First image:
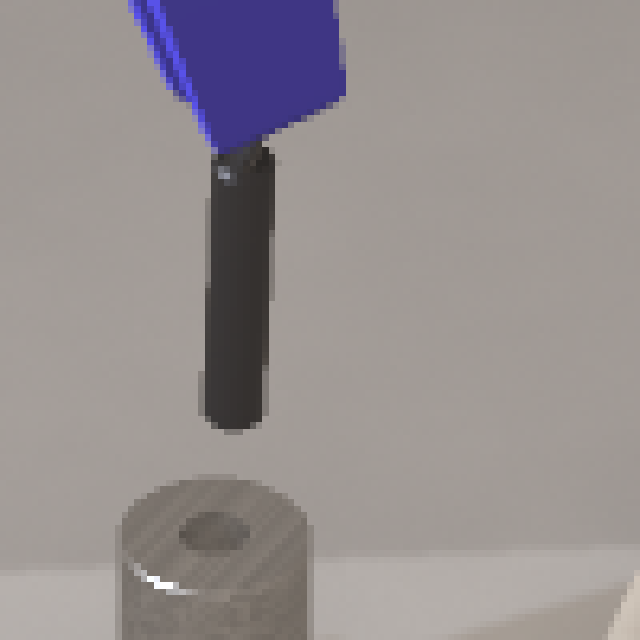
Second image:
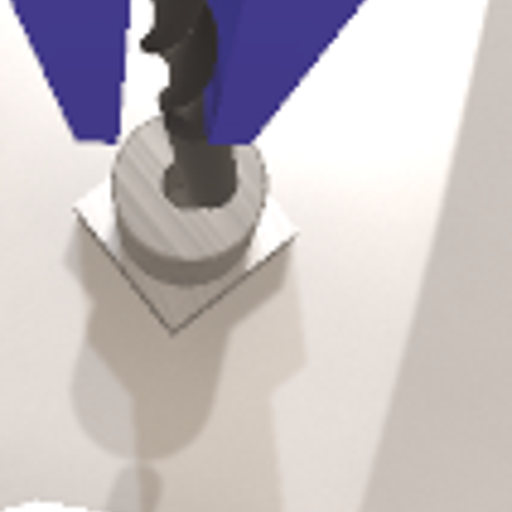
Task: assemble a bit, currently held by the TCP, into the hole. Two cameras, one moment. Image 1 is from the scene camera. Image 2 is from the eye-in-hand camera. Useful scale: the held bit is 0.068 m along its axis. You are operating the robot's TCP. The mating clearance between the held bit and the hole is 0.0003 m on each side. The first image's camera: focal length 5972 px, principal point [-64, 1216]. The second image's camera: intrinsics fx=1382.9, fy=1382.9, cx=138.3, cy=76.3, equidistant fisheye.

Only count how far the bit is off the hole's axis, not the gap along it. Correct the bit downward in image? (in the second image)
No

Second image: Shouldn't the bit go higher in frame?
Yes

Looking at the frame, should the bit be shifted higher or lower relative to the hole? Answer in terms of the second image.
Higher

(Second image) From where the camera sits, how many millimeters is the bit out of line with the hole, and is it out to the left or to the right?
2 mm, to the right

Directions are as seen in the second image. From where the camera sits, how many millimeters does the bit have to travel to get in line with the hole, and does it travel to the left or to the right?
2 mm, to the left

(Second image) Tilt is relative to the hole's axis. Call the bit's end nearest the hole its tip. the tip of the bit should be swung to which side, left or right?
left

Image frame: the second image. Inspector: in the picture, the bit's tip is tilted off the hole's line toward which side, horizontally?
Right

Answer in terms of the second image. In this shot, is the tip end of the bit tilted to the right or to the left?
It's tilted to the right.
